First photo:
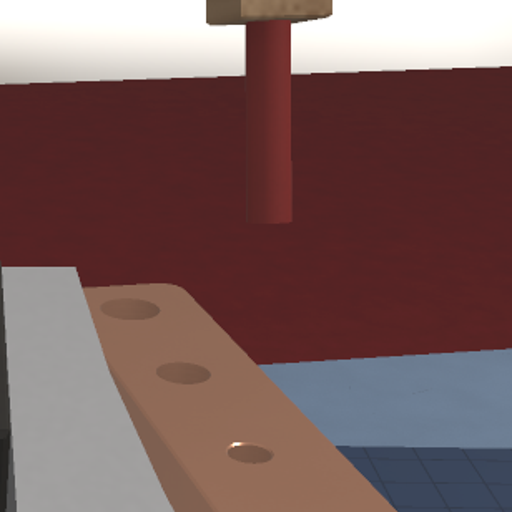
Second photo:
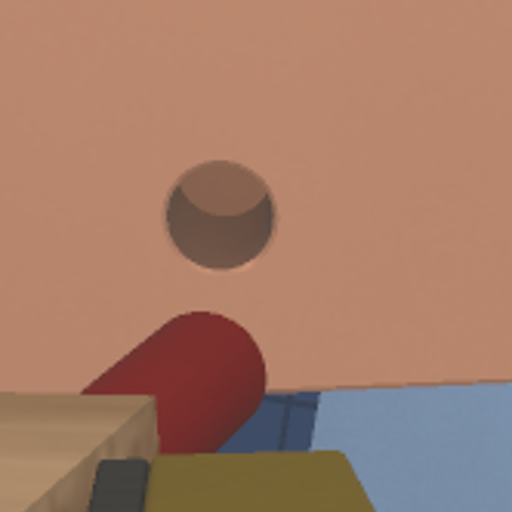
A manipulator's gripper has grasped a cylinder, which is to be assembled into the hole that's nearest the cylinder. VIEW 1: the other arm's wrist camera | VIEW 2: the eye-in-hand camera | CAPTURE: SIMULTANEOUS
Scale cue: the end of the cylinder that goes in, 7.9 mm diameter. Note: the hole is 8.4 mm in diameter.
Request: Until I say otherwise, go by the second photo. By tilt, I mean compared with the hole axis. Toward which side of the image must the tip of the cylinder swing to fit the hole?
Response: Left
